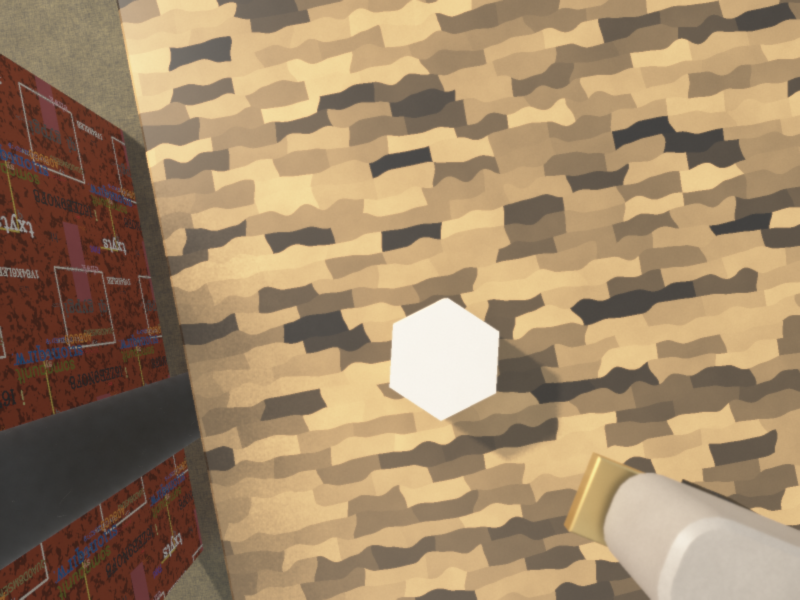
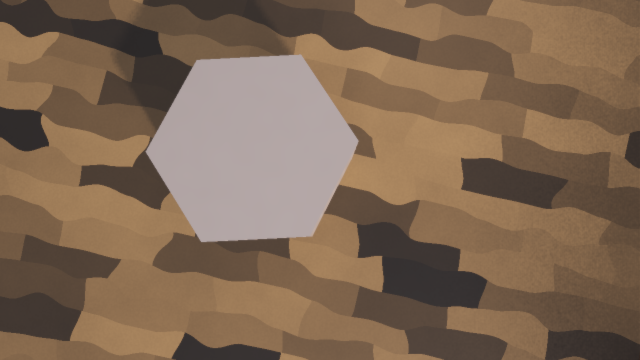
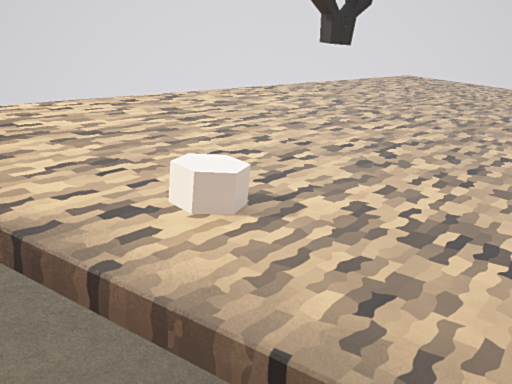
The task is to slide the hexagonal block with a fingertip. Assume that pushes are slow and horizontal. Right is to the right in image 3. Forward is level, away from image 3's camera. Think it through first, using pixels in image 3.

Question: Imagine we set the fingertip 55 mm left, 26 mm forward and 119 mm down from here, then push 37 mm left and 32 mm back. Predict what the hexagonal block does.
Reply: Center of mass: (209, 182)
Path: (256, 166) to (215, 172)
Looking along the push, its line passes 13 mm right of the center of mass.
Pushing on the right turns it counterclockwise.
Answer: It slides, and turns counterclockwise by about 15° (seen from above).
